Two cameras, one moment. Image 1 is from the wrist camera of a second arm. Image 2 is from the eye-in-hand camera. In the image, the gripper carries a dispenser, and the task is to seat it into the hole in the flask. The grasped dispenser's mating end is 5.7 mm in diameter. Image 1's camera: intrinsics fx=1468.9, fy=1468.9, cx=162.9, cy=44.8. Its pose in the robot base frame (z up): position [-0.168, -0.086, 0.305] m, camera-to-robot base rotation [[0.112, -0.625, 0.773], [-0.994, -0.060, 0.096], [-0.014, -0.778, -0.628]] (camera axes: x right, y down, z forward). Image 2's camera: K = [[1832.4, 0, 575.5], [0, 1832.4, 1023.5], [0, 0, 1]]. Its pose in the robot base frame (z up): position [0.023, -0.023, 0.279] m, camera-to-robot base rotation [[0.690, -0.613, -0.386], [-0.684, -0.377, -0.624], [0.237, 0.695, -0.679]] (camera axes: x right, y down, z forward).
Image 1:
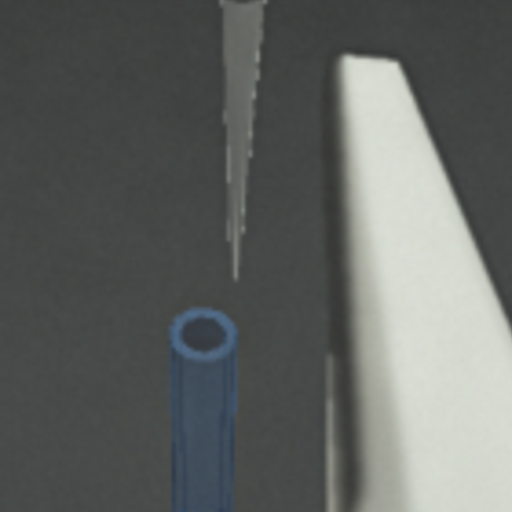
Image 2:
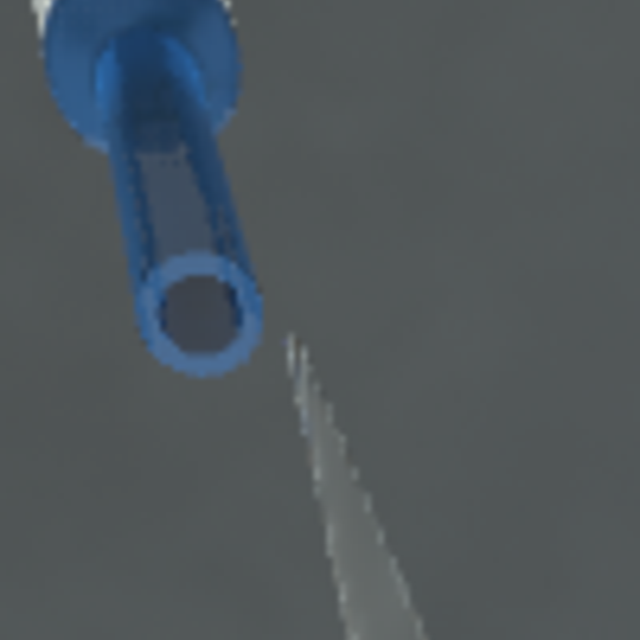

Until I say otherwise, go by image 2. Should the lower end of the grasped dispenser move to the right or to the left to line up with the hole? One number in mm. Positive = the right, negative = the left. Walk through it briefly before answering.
Tip at (292, 341), hole at (200, 316)
Gap along the axis ≈ 7.8 mm
Pushed straight in, it lands at (280, 300)
Its miss has a component of 81.0 px to the right
Scale that way ≈ 12.16 px/mm
Offset = 81.0 / 12.16 = 6.7 mm
=> -6.7

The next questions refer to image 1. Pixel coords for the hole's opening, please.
(203, 334)

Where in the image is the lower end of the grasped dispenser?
(234, 276)

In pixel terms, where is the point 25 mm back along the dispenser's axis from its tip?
(238, 155)

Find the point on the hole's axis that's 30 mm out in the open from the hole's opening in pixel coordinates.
(204, 194)

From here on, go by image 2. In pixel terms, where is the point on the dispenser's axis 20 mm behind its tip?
(331, 463)

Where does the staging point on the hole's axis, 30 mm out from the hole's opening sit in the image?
(242, 498)

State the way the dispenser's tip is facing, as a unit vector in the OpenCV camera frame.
[-0.24, -0.69, 0.68]

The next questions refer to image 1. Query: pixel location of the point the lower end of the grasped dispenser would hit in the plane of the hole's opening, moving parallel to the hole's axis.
(233, 310)

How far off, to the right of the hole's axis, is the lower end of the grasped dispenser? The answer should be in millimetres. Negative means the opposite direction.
4.6
